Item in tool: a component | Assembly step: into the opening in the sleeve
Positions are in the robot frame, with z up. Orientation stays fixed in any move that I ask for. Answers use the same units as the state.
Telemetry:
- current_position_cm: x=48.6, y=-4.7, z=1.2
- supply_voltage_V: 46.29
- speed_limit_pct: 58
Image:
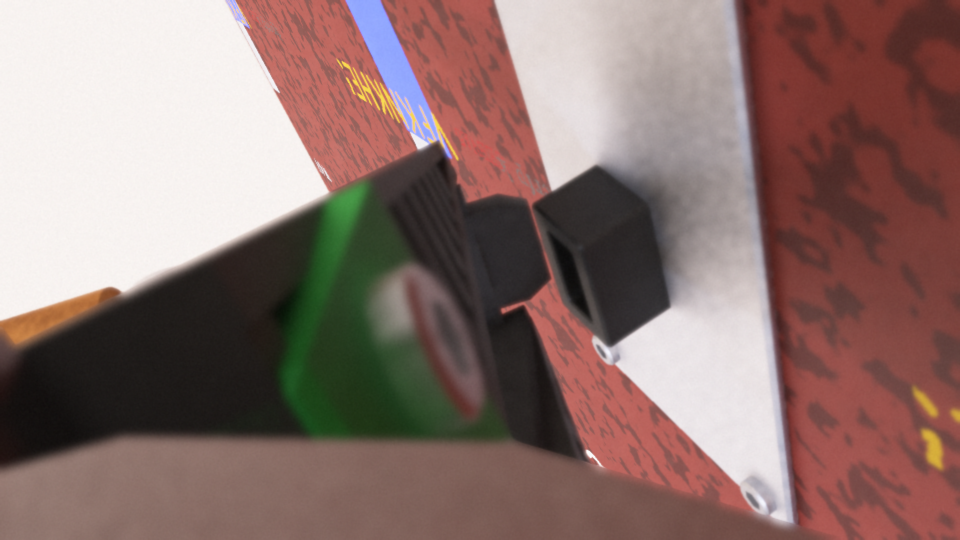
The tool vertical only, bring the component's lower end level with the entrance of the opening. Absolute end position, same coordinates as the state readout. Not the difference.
x=48.6, y=-4.7, z=1.0

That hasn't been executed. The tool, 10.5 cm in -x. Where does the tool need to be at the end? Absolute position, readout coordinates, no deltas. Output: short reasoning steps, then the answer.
Now at x=48.6, y=-4.7, z=1.2
Move by x=-10.5, y=0.0, z=0.0
x: 48.6 - 10.5 = 38.1
y: -4.7 + 0.0 = -4.7
z: 1.2 + 0.0 = 1.2
So: x=38.1, y=-4.7, z=1.2
